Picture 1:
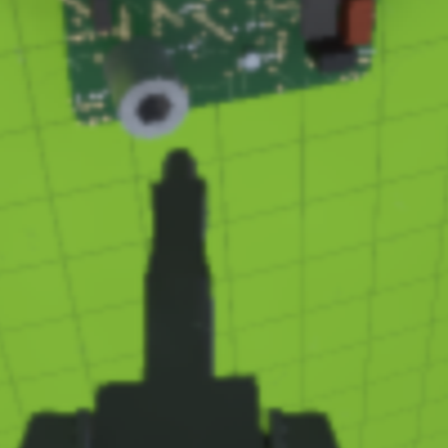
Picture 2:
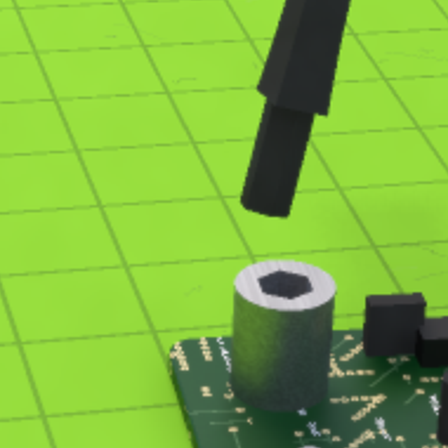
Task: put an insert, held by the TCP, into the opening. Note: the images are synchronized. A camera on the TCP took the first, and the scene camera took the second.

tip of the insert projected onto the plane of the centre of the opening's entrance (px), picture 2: [258, 292]
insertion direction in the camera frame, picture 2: [-0.05, 0.88, 0.47]
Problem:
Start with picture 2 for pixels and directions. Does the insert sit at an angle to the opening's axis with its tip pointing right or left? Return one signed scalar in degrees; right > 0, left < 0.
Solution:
-11
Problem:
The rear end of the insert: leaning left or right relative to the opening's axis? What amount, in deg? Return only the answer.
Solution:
right, 11°
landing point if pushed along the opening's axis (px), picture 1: [163, 124]
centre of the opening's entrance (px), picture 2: [285, 284]
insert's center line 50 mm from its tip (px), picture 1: [179, 325]
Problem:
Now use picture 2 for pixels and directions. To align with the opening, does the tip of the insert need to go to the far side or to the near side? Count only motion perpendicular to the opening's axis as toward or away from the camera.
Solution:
far side
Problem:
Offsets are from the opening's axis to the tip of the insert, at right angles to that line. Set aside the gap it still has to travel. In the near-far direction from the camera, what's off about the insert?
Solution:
It's too near the camera.
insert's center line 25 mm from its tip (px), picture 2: [316, 7]
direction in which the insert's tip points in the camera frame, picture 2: [-0.24, 0.95, 0.19]
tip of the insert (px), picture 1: [179, 162]
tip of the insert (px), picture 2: [263, 210]
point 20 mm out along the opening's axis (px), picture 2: [295, 137]
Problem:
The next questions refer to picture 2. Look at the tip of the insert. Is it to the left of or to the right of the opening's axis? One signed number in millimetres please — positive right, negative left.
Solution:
-3.2
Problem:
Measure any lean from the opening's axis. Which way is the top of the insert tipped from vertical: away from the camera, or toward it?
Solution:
away
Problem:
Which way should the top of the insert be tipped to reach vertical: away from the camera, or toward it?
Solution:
toward
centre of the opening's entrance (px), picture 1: [154, 109]
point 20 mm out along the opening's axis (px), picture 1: [182, 179]
